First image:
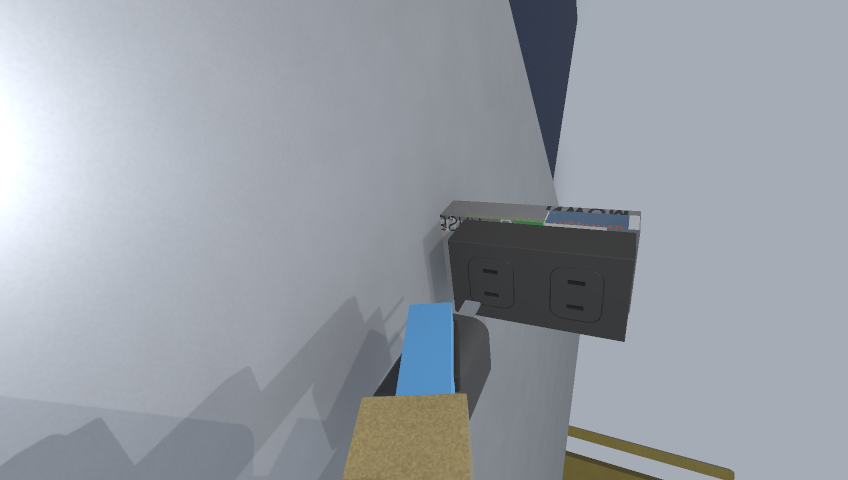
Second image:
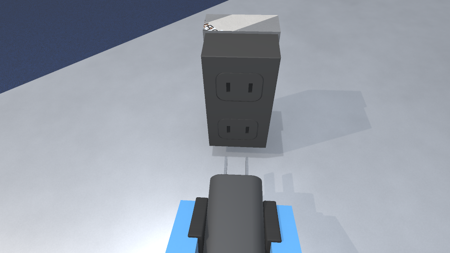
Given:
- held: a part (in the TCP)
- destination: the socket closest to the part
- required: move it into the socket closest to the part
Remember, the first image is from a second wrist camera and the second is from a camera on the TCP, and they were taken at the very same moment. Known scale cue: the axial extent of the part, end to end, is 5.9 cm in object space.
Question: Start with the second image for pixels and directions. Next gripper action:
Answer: It's lined up and straight, so push it straight in.
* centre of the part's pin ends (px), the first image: [474, 314]
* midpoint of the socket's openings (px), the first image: [490, 283]
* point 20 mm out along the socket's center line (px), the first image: [477, 308]
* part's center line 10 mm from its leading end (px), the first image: [466, 329]
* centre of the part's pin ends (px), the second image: [236, 159]
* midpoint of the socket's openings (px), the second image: [237, 129]
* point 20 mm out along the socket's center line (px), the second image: [237, 154]
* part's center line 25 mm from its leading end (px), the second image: [235, 196]
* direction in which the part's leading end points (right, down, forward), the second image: [0.05, -0.76, 0.65]
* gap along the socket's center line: 24 mm
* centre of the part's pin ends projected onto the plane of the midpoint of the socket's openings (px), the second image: [237, 129]
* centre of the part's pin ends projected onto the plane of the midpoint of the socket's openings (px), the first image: [490, 282]
